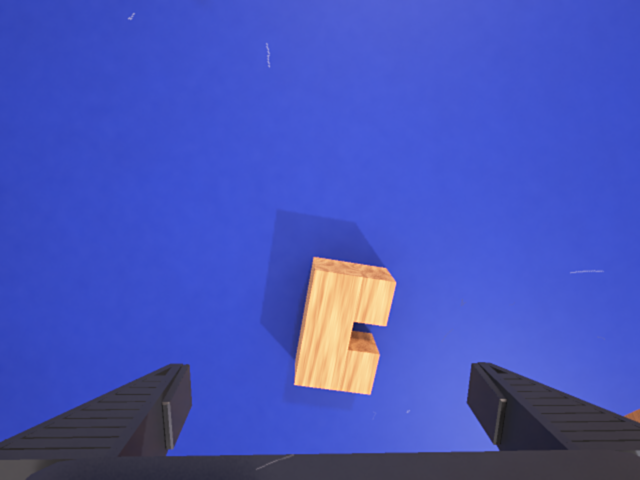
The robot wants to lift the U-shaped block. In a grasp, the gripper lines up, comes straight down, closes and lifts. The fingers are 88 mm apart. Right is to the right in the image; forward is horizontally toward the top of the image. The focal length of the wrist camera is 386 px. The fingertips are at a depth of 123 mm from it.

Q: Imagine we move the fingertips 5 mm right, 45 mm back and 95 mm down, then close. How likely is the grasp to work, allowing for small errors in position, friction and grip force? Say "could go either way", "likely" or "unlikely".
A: unlikely

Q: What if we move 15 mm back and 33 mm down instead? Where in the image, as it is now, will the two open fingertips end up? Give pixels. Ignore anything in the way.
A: (217, 367) and (431, 366)

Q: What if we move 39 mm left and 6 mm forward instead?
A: (58, 369) and (346, 368)

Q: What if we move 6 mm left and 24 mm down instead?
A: (193, 346) and (426, 345)

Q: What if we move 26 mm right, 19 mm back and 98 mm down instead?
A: (288, 311) and (439, 311)

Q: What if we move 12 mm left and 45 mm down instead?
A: (191, 322) and (397, 322)

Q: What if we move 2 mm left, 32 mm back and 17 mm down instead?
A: (204, 433) and (436, 430)

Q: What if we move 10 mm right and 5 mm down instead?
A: (228, 374) and (492, 373)
